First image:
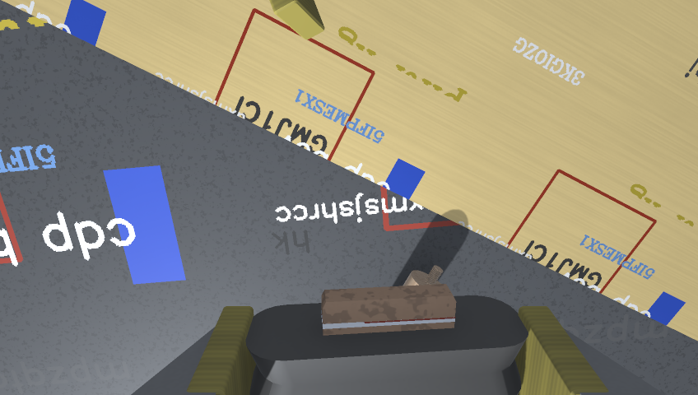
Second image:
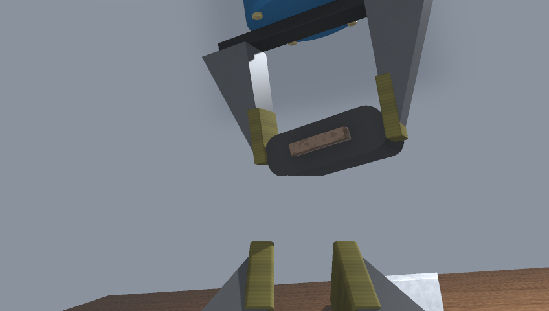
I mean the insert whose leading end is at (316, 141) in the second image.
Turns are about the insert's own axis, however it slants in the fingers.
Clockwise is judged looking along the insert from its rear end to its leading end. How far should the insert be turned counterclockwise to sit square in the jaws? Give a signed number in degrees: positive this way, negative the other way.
6
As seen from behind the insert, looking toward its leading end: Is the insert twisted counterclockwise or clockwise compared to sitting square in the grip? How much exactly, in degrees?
6° clockwise
